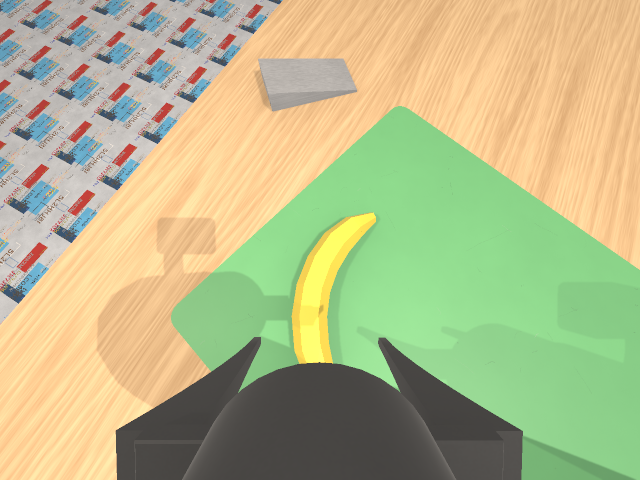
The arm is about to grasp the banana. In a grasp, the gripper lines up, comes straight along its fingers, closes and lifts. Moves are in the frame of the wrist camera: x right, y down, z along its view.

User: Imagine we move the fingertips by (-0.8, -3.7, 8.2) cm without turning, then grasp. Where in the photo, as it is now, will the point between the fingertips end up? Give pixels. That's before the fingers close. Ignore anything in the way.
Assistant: (310, 260)

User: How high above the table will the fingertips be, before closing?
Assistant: 2.8 cm

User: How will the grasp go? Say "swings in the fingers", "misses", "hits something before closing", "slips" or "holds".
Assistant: misses
